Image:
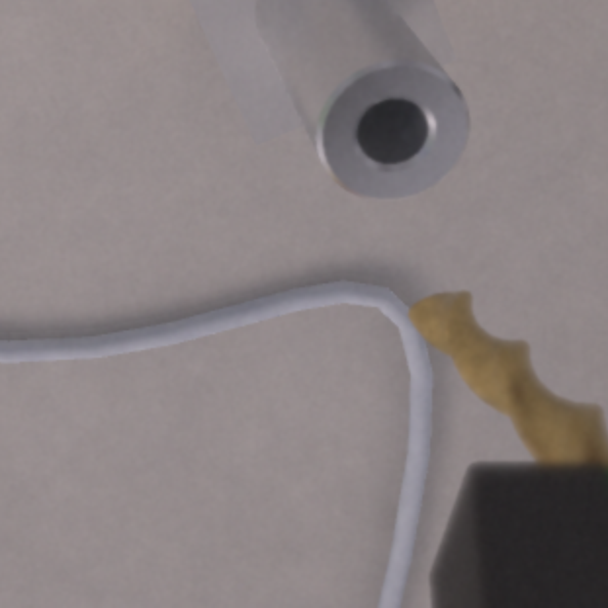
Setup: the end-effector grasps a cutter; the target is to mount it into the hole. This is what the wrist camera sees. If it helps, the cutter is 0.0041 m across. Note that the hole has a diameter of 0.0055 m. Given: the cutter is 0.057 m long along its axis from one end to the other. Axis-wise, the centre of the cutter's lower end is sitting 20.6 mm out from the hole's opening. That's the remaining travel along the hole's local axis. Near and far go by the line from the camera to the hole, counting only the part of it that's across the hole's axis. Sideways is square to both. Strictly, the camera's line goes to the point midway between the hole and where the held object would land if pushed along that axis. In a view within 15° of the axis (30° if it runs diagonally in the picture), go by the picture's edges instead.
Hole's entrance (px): (394, 133)
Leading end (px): (439, 307)
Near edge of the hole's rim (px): (377, 105)
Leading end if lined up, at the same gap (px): (474, 259)
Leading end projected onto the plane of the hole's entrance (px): (366, 175)
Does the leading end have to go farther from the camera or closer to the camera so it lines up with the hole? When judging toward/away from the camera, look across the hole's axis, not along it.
Closer
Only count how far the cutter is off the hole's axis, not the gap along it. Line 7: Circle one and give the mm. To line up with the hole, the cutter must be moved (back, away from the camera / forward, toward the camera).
Forward, toward the camera, 1.9 mm
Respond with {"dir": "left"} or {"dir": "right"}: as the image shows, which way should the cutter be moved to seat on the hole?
{"dir": "right"}
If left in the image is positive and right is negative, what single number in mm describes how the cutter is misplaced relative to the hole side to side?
+3.4 mm
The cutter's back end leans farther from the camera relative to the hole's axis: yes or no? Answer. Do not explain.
No
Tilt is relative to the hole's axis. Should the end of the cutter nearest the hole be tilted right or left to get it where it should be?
right
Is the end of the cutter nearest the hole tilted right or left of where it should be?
left
